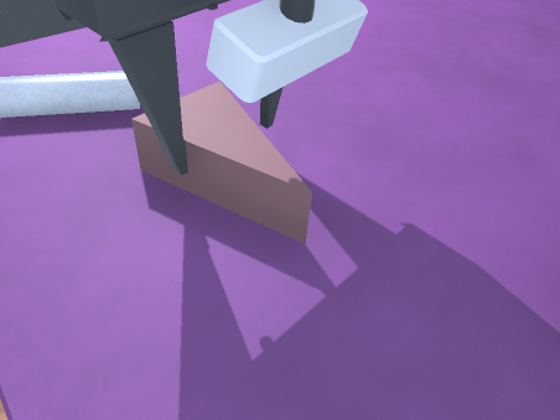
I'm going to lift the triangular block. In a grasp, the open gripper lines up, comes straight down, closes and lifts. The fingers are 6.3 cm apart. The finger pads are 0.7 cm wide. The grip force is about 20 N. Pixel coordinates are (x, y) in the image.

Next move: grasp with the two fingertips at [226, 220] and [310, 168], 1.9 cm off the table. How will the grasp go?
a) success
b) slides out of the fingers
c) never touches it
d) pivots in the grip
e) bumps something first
a
